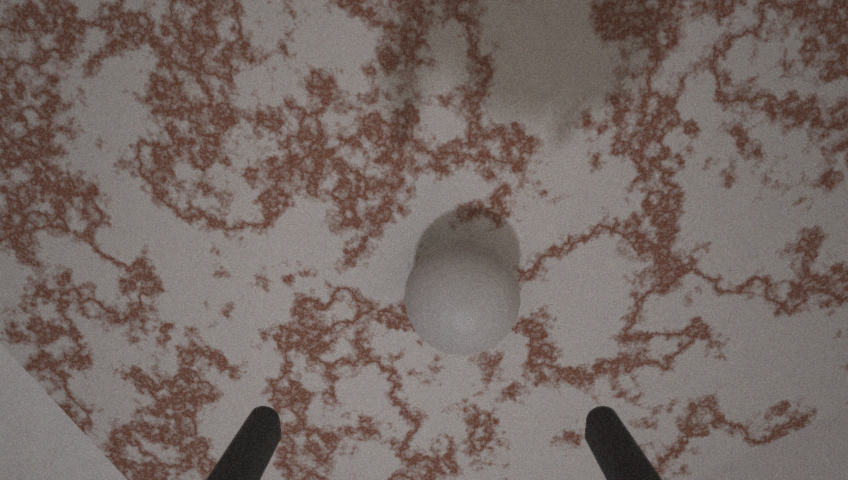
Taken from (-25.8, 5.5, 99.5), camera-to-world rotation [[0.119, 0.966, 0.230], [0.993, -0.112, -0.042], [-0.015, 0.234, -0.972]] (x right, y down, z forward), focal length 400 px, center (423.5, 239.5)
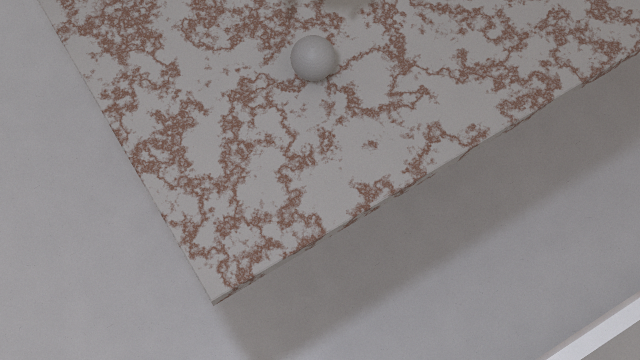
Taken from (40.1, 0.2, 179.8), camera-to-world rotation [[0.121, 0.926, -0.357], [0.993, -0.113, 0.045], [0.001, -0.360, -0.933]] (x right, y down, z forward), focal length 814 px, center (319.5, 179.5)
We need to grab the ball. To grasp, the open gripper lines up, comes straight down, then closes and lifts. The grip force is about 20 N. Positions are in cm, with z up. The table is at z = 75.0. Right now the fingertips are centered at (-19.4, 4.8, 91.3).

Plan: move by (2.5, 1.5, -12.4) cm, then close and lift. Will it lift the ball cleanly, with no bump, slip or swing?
Yes.
